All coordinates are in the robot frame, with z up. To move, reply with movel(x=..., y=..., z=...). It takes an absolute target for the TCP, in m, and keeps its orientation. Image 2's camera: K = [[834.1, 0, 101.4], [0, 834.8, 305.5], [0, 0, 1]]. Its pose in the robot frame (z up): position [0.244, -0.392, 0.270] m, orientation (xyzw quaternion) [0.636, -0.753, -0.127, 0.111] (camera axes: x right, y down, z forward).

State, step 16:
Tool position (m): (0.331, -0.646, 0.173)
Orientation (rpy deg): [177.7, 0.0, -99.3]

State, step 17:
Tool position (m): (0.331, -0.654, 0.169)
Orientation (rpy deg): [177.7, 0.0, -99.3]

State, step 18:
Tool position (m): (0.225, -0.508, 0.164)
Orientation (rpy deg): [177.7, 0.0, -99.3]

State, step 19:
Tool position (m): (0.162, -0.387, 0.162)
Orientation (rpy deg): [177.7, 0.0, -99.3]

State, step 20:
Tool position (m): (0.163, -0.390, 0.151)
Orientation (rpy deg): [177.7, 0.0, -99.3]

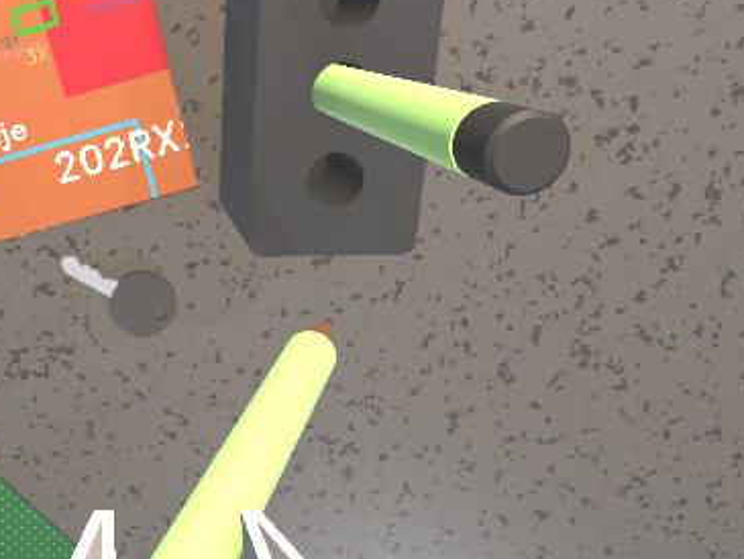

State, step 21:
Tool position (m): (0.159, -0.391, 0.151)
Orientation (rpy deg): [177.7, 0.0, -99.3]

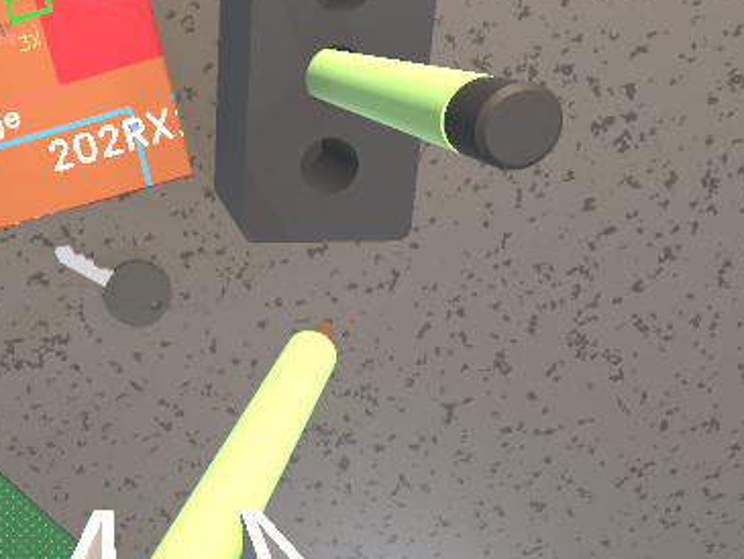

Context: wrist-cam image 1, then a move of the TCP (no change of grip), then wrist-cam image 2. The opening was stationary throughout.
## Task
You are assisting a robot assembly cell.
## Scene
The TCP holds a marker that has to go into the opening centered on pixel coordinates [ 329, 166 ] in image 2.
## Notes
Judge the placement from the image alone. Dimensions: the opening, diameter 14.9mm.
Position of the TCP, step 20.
(0.163, -0.390, 0.151)
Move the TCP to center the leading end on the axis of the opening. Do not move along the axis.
movel(x=0.199, y=-0.395, z=0.151)
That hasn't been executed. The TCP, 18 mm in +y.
movel(x=0.159, y=-0.373, z=0.151)
